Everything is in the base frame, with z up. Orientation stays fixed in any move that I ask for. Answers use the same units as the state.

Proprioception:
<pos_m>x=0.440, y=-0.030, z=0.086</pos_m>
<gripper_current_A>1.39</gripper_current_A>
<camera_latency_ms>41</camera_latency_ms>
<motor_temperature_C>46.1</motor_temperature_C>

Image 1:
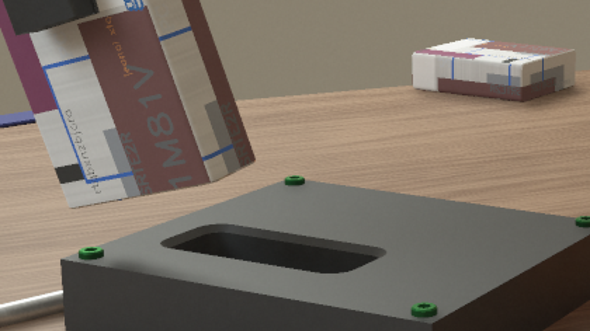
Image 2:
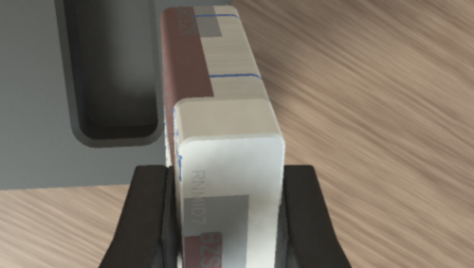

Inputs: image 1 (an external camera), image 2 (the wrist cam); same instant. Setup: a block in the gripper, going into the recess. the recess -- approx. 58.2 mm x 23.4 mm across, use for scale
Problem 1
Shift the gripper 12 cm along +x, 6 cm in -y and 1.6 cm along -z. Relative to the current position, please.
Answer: x=0.120, y=-0.060, z=-0.016
